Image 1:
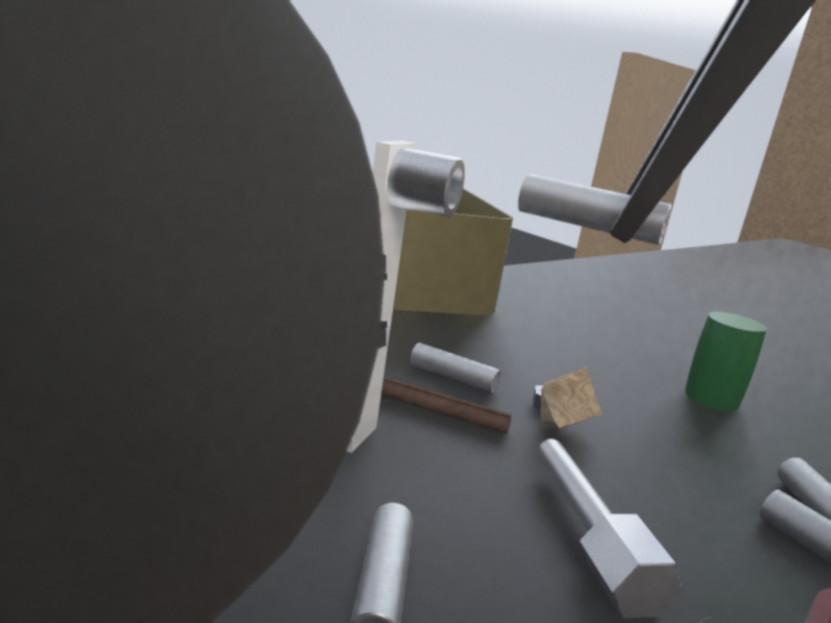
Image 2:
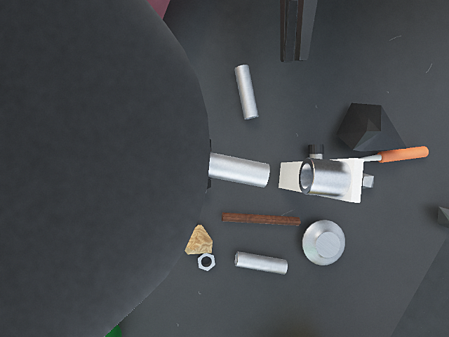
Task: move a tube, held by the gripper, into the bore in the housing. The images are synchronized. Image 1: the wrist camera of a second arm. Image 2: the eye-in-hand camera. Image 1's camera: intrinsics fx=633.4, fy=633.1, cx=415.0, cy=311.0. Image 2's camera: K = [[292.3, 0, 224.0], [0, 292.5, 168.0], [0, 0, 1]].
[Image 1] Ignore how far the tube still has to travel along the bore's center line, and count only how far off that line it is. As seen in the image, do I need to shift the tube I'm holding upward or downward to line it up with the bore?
downward

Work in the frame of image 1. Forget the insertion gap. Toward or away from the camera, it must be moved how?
Toward the camera

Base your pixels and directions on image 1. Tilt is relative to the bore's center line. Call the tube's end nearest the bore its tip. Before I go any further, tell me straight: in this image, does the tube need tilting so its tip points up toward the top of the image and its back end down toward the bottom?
No

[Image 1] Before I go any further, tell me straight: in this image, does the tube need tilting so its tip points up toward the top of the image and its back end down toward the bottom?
No

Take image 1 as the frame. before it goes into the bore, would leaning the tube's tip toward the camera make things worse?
no

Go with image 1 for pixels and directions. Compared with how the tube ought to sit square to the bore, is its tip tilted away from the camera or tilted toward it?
Away from the camera
